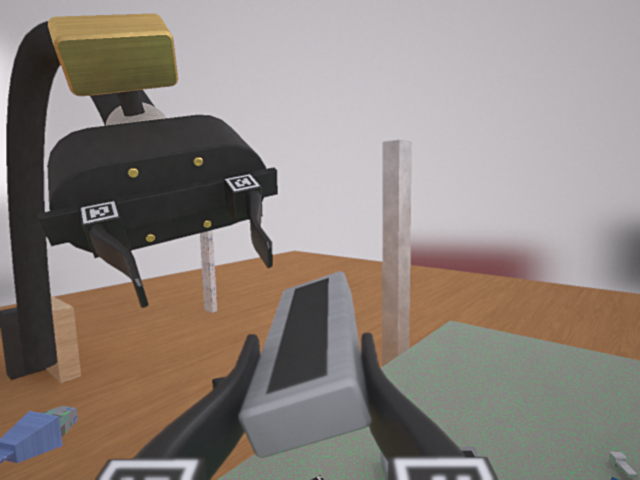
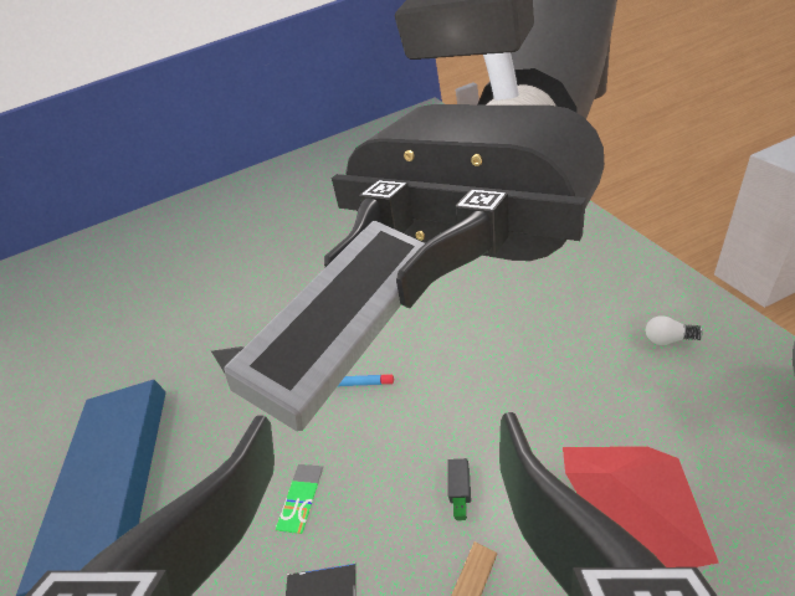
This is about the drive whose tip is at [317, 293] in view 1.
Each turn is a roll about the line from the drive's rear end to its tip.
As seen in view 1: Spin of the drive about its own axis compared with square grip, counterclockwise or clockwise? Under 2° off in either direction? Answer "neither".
counterclockwise
